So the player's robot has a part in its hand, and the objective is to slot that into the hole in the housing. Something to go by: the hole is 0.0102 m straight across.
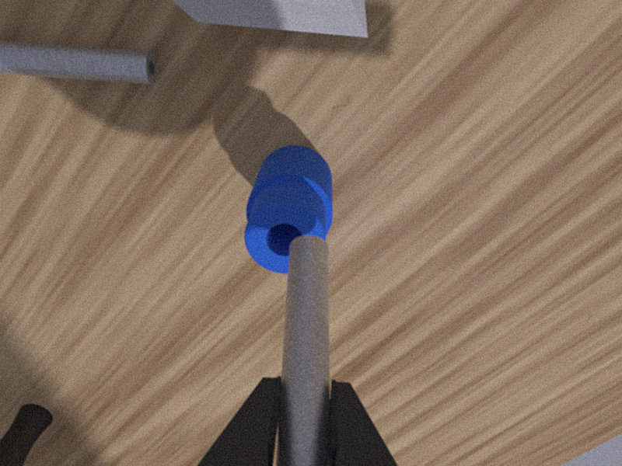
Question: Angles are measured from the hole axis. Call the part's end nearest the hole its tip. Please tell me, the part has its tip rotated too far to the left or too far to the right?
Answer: Too far to the left.
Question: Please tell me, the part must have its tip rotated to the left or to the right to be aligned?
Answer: To the right.
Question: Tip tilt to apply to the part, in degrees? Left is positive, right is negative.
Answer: -3°
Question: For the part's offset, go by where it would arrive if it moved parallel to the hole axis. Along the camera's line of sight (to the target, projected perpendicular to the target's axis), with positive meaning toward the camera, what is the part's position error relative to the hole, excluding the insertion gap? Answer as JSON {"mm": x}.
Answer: {"mm": 4.0}
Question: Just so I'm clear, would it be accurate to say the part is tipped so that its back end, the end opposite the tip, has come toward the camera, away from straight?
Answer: No
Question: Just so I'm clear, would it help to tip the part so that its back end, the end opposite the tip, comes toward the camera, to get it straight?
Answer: Yes
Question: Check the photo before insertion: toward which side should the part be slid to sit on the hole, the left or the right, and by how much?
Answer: The left, 6.5 mm
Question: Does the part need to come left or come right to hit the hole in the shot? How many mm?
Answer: Left, 6.5 mm
